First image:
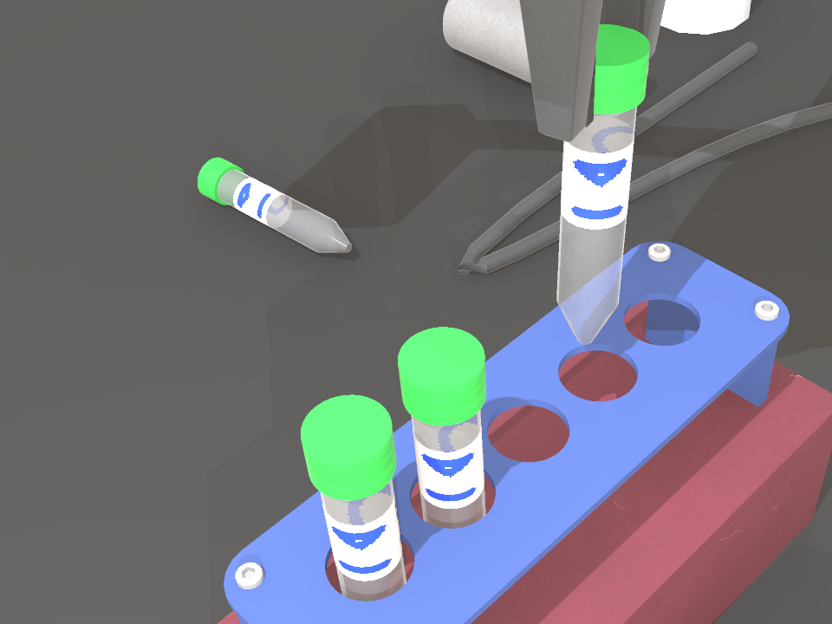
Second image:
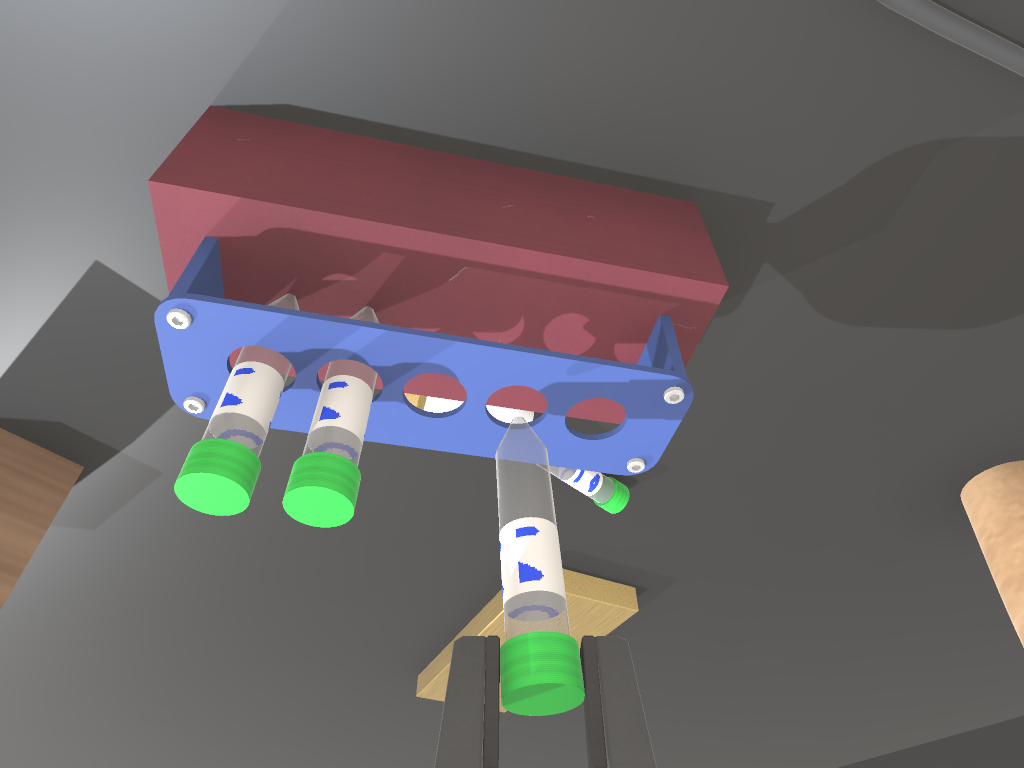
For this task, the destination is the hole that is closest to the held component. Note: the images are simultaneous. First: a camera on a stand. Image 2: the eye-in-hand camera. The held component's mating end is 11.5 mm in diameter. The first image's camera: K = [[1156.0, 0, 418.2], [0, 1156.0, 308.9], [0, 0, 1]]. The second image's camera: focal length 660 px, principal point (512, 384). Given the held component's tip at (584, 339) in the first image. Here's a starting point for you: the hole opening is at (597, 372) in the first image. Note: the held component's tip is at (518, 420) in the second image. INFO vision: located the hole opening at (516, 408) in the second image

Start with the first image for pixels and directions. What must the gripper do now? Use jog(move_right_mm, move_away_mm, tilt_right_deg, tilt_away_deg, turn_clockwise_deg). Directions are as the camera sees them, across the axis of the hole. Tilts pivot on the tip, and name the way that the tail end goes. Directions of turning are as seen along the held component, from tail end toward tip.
jog(2.7, -1.7, -1, -3, 0)
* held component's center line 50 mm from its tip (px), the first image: (600, 113)
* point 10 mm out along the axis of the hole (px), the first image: (599, 335)
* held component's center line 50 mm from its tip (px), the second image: (536, 627)
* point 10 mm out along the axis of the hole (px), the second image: (517, 439)
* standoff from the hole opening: 0.0070 m
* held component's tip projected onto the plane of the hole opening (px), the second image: (518, 398)
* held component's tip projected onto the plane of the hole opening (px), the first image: (583, 364)

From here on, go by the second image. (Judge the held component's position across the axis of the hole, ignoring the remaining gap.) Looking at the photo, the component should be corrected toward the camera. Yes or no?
No

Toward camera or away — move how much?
3.2 mm away from the camera.

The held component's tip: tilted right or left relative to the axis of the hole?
left

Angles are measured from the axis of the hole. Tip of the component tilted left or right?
Left
